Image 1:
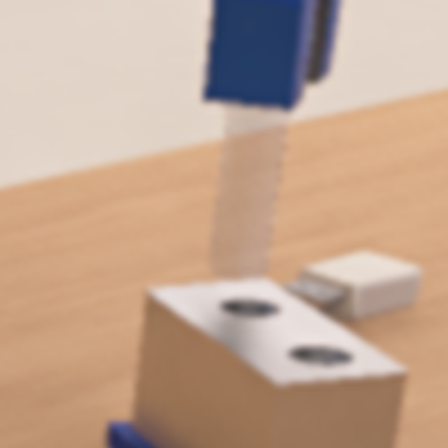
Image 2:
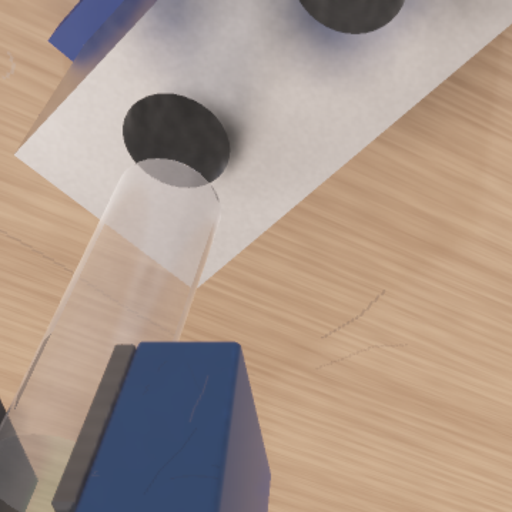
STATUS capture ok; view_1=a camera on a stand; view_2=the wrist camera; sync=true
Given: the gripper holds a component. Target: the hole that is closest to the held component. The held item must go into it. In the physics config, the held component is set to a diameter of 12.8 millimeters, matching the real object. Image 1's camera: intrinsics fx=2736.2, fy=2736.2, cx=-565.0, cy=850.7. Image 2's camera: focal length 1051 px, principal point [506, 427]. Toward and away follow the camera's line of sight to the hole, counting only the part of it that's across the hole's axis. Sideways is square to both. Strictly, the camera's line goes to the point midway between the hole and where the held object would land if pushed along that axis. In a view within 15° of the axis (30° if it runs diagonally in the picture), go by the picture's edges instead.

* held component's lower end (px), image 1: [236, 272]
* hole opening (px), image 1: [249, 307]
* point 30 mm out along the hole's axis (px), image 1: [268, 172]
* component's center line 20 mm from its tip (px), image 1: [248, 182]
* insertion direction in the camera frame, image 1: [0.01, 0.87, 0.49]
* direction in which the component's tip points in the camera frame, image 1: [0.01, 0.87, 0.49]
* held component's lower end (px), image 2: [171, 199]
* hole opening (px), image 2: [176, 142]
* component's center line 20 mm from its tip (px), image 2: [131, 296]
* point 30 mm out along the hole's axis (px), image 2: [115, 283]
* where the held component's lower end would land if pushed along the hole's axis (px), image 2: [183, 168]
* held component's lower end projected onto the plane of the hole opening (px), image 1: [232, 305]
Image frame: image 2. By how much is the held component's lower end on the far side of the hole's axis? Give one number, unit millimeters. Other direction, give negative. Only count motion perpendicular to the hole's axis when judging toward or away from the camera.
3
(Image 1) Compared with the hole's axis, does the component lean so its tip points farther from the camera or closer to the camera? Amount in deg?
0°
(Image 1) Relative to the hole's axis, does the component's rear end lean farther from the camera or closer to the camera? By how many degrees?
0°
